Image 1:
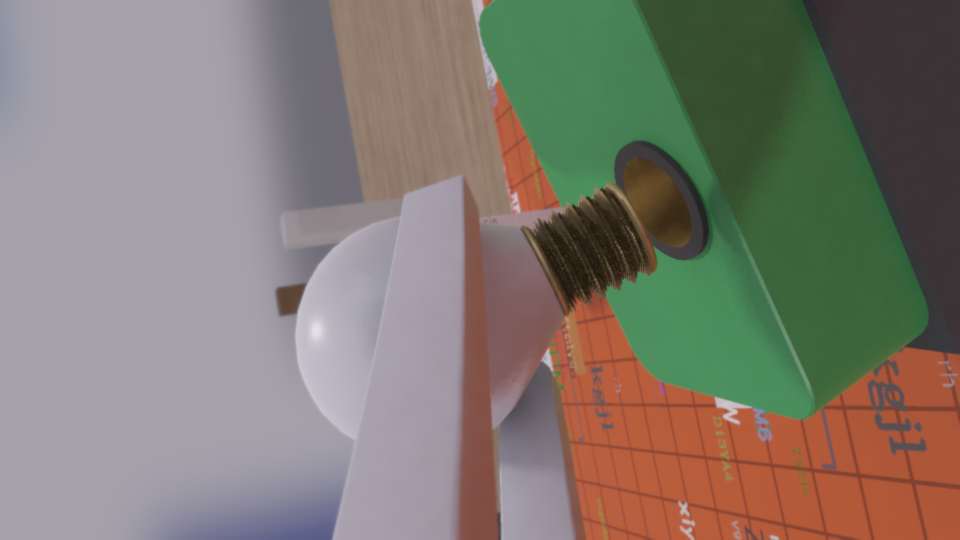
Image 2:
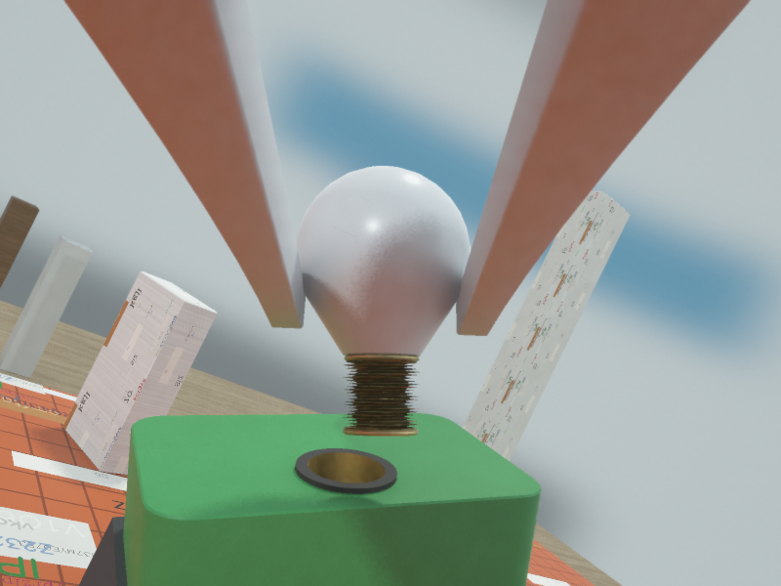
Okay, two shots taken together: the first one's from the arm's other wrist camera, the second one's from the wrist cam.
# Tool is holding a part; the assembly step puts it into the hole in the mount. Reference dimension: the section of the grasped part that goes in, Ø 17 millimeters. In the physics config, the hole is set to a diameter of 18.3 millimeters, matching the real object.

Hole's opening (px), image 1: (656,203)
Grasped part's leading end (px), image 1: (634,225)
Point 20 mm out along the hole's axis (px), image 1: (568,256)
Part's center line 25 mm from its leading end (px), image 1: (496,294)
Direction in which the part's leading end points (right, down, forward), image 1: [0.89, -0.45, -0.01]
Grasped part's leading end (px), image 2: (380,434)
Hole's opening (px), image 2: (346,467)
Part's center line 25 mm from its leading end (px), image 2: (382,319)
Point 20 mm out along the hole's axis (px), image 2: (356,384)
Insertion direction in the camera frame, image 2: [-0.12, 0.98, 0.14]
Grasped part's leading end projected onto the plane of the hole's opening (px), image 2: (373,489)
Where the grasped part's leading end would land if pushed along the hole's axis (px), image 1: (692,189)

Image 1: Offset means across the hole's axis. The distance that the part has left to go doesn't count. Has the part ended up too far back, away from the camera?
No

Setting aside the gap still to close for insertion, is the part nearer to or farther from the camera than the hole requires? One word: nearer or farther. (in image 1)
nearer

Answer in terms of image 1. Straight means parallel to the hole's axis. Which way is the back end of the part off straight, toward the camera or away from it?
Away from the camera, by 16.7°.

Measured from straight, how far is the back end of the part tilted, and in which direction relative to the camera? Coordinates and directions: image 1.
16.7°, away from the camera

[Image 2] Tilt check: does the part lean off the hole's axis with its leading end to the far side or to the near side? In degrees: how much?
16.2° to the near side
